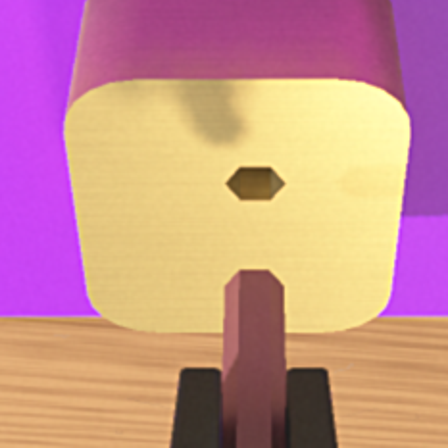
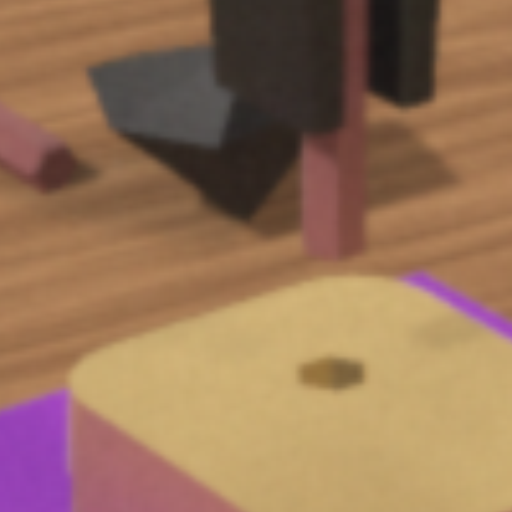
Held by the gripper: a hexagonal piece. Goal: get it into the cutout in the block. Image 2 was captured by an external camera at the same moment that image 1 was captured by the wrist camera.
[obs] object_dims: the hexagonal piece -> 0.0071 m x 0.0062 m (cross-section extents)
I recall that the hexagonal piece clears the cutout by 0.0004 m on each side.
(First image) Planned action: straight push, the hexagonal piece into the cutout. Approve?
Yes. It's lined up and straight, so slide it straight in.
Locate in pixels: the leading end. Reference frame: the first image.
(254, 281)
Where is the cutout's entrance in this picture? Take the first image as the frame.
(255, 183)
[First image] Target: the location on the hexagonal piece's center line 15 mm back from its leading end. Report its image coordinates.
(254, 403)
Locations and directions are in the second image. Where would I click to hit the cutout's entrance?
(333, 373)
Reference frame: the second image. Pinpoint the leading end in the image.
(334, 250)
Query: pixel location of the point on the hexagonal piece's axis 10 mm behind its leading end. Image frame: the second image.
(334, 159)
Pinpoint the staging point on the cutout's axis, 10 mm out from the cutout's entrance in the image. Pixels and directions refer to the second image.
(333, 284)
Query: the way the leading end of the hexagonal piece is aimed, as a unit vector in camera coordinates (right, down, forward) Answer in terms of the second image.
[-0.03, 0.94, 0.33]
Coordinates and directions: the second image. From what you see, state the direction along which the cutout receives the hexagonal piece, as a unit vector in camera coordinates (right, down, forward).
[-0.03, 0.94, 0.33]
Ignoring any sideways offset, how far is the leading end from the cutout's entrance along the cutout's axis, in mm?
14.1 mm
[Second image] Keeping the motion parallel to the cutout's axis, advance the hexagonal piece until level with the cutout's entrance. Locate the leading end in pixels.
(334, 375)
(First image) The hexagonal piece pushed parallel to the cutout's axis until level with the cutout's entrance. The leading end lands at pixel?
(254, 185)
